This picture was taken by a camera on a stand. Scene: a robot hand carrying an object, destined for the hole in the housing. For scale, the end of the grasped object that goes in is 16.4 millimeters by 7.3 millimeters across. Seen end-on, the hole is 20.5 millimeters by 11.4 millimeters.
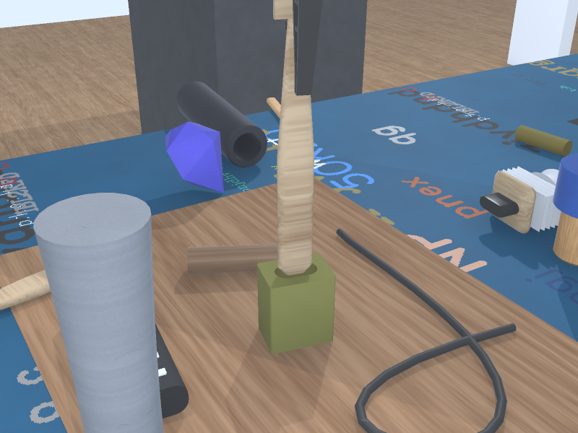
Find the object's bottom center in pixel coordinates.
(294, 271)
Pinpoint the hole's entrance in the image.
(296, 270)
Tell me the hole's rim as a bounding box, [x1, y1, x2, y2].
[274, 262, 317, 278]
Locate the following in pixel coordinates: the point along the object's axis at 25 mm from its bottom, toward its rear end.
(295, 224)
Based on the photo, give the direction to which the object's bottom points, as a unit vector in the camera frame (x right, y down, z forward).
[0.00, 0.89, 0.46]
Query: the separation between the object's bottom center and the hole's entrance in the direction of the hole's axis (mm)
0.2
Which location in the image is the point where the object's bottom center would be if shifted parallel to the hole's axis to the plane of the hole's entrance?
(294, 271)
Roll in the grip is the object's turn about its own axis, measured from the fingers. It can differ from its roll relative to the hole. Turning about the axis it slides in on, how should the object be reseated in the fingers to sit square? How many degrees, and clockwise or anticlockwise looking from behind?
7 degrees clockwise
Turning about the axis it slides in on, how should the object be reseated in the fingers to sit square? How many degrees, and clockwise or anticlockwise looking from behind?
7 degrees clockwise
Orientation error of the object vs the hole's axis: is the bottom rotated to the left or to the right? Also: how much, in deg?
0°
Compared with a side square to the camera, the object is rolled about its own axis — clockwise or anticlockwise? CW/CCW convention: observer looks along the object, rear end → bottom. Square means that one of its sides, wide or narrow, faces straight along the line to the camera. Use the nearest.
Anticlockwise
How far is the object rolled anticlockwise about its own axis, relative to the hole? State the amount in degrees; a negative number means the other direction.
0
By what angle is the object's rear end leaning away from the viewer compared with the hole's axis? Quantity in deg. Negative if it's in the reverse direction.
0
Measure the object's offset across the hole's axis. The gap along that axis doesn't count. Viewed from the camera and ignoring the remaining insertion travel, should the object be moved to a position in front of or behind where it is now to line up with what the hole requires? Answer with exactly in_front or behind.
behind
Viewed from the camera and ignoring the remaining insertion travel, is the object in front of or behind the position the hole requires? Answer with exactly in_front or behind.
in_front
